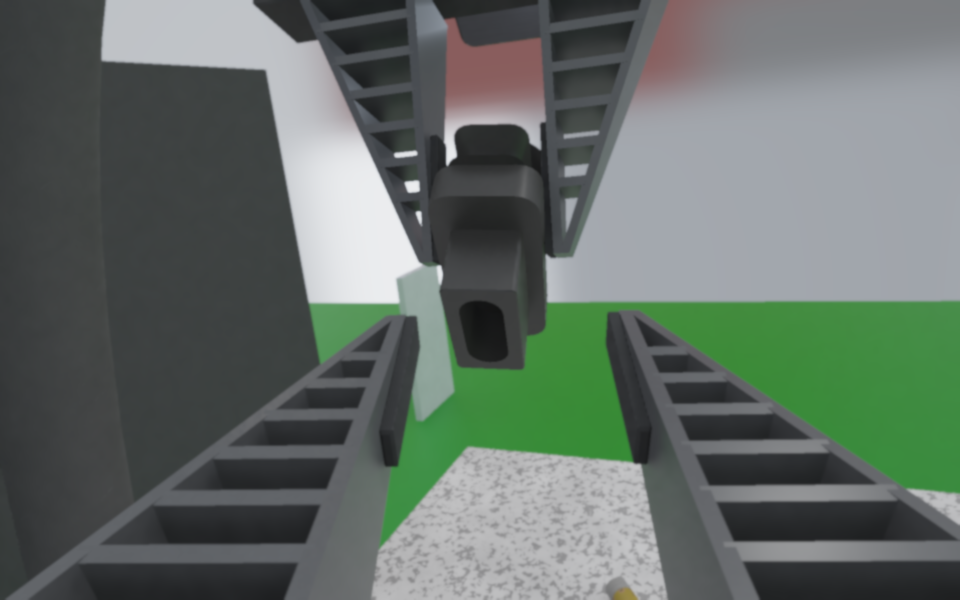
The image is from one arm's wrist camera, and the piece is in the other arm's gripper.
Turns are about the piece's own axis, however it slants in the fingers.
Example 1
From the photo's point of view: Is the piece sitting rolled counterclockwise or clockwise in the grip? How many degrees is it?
clockwise, 7°
